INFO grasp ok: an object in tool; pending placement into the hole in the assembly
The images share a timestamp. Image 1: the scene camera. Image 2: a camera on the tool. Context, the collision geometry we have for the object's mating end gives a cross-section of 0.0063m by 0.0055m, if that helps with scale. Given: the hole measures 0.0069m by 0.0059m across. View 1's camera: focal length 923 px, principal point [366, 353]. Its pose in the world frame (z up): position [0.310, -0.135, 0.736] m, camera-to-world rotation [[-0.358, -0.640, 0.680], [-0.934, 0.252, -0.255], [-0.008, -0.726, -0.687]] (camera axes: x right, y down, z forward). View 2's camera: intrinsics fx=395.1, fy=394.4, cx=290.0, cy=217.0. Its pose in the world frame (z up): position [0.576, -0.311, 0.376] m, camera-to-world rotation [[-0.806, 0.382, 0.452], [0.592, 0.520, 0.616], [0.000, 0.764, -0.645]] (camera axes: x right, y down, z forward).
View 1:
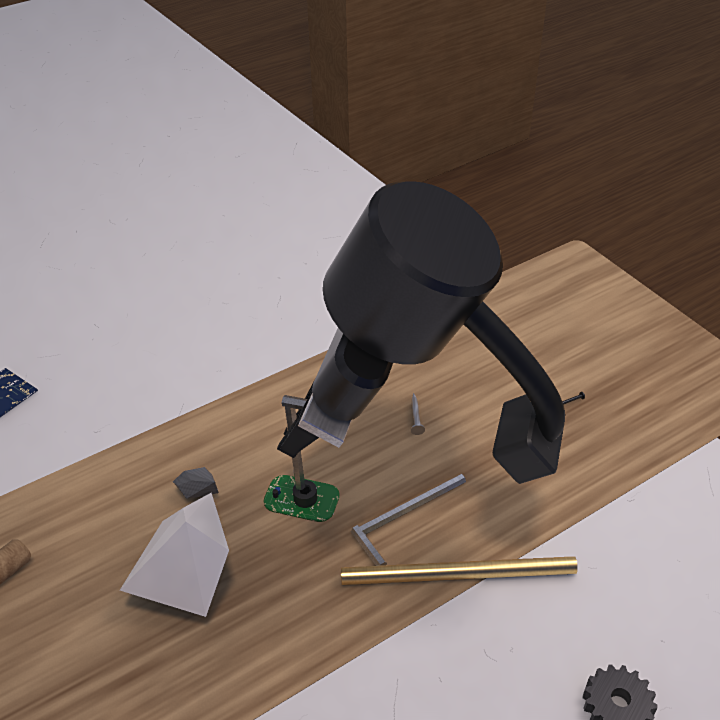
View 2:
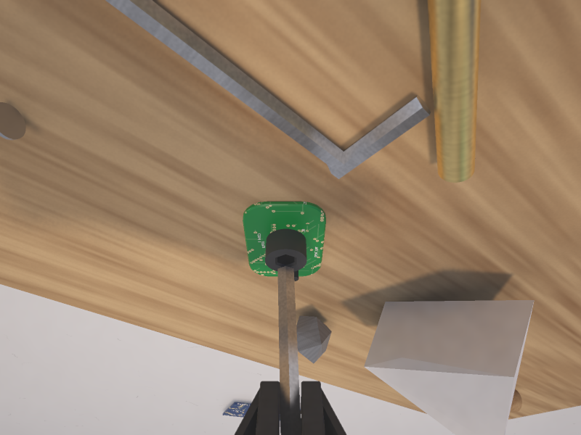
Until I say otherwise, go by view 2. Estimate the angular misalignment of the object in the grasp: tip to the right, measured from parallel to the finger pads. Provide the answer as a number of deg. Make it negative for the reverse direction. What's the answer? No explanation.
-2
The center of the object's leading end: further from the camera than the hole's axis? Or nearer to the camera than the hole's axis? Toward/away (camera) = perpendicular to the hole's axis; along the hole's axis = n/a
further
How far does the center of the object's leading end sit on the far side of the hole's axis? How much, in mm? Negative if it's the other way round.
2.6
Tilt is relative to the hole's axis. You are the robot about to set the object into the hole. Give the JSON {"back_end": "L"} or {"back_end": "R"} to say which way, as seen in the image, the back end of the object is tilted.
{"back_end": "R"}
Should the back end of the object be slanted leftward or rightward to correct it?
It should be slanted leftward.
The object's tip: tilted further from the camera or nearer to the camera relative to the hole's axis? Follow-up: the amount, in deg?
1° nearer
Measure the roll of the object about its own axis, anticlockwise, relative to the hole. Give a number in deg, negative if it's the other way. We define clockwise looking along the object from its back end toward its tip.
0
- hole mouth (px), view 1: [304, 489]
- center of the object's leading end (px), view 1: [300, 486]
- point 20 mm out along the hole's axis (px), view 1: [302, 467]
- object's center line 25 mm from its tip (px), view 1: [296, 460]
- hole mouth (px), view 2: [285, 261]
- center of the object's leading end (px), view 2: [285, 270]
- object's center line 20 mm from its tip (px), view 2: [287, 324]
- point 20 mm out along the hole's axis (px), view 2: [285, 315]
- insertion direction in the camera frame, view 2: [0.00, -0.76, 0.65]
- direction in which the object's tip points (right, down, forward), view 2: [-0.04, -0.77, 0.63]
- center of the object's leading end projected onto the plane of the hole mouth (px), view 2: [285, 265]
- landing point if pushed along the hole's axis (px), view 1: [300, 488]
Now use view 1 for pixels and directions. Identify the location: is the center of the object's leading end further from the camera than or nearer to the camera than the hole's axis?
further
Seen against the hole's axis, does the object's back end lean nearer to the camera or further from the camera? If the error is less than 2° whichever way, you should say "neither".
neither
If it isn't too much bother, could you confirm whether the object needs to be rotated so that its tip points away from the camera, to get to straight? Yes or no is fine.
No
